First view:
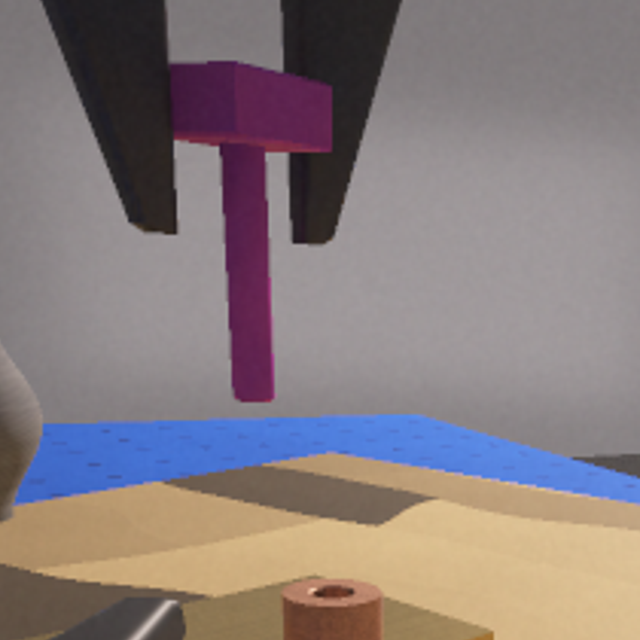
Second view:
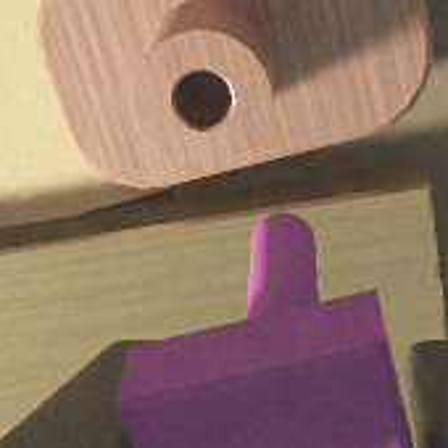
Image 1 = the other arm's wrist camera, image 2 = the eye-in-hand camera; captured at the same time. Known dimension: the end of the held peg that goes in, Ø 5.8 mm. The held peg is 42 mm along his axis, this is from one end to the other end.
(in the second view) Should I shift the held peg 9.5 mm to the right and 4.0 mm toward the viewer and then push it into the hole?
No. That move goes the wrong way. Shift the held peg 9.5 mm to the left and 4.0 mm toward the viewer. Then push it straight in.
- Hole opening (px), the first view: (332, 591)
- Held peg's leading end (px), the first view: (254, 400)
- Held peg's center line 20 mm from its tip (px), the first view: (247, 251)
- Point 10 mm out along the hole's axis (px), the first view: (331, 528)
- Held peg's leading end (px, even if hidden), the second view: (283, 240)
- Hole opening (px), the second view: (203, 100)
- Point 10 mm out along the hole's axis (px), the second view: (197, 126)
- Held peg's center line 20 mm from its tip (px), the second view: (283, 336)
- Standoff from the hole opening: 28.7 mm
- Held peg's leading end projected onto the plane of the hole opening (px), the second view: (284, 146)
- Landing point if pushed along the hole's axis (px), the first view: (262, 592)
